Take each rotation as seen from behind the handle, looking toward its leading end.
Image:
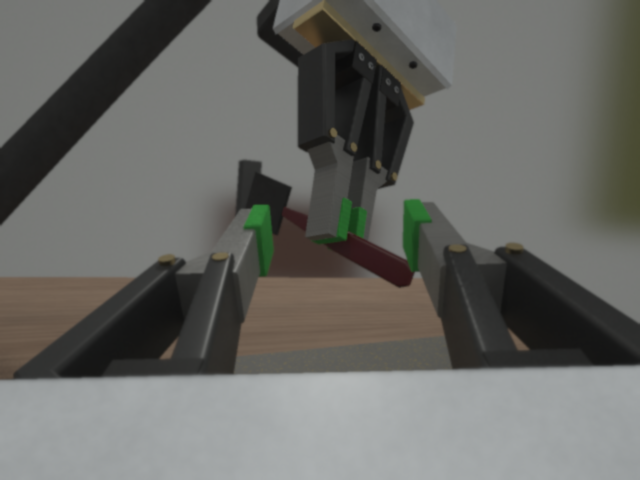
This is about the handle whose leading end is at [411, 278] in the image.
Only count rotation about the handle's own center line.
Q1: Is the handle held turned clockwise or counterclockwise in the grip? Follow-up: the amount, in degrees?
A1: 13 degrees clockwise
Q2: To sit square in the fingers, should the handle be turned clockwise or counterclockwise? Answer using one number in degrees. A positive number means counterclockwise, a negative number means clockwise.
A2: 13
